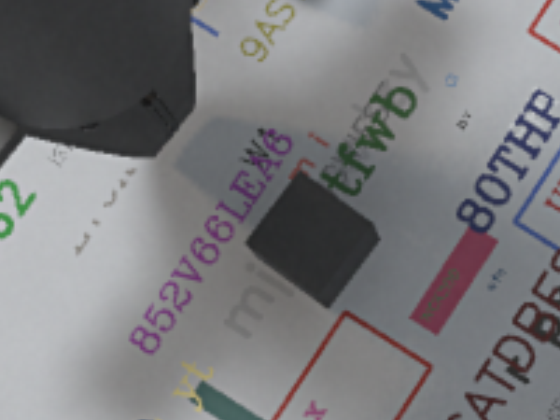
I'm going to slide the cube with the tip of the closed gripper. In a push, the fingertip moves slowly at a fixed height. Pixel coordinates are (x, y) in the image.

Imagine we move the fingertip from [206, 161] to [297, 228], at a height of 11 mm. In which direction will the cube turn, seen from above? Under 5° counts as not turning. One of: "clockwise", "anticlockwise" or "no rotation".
no rotation
